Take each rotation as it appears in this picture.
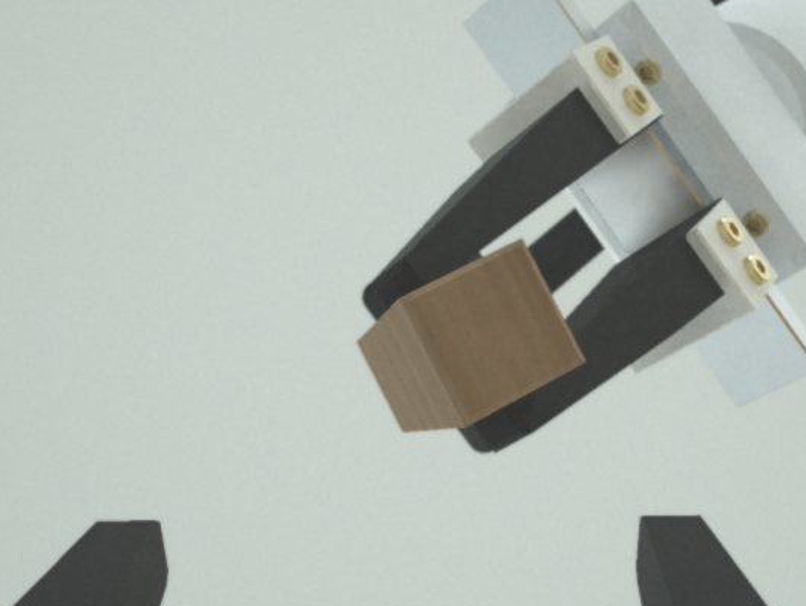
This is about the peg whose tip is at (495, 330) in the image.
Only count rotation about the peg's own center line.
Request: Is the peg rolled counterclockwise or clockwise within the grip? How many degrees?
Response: clockwise, 9.6°
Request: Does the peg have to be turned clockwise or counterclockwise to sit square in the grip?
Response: counterclockwise
